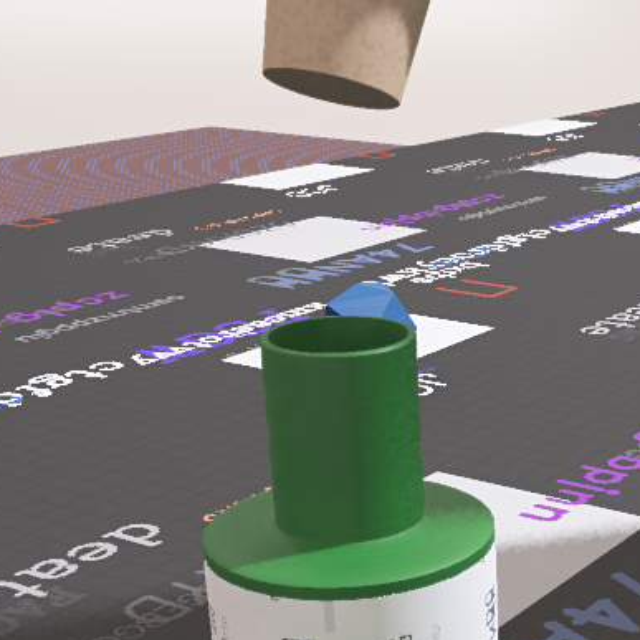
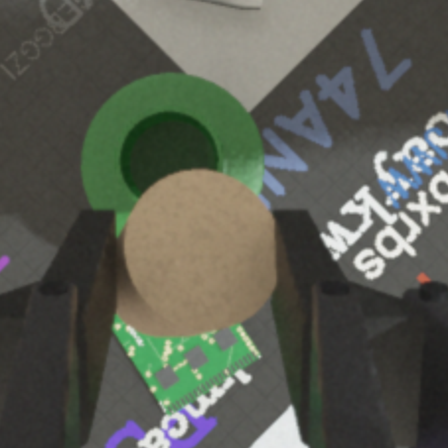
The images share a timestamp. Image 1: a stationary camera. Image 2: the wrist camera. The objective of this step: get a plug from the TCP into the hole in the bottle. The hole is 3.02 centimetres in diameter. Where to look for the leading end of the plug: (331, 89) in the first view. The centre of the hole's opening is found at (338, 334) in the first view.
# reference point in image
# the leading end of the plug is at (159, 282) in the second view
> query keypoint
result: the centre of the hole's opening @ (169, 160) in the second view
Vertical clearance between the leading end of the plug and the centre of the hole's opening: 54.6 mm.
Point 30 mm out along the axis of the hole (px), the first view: (329, 195)
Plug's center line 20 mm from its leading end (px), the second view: (178, 267)
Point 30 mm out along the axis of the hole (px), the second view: (165, 157)
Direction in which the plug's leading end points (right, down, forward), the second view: [-0.25, 0.34, 0.91]
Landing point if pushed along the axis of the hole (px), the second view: (166, 261)
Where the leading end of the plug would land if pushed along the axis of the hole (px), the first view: (349, 374)
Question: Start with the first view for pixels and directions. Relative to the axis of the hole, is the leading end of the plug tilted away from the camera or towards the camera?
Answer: Towards
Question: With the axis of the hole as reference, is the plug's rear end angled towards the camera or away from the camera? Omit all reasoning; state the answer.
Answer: Away
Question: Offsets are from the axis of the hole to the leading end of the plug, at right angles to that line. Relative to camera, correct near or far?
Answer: Far
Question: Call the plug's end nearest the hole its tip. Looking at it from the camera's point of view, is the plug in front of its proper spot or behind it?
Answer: front
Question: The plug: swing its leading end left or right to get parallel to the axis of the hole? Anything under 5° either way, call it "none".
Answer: Right
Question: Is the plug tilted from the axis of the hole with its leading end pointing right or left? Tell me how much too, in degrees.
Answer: 13° left
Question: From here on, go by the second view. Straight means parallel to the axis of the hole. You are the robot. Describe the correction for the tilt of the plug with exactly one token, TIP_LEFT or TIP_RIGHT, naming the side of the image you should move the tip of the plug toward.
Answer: TIP_RIGHT
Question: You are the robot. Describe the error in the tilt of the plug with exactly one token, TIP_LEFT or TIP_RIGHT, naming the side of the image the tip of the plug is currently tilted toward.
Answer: TIP_LEFT
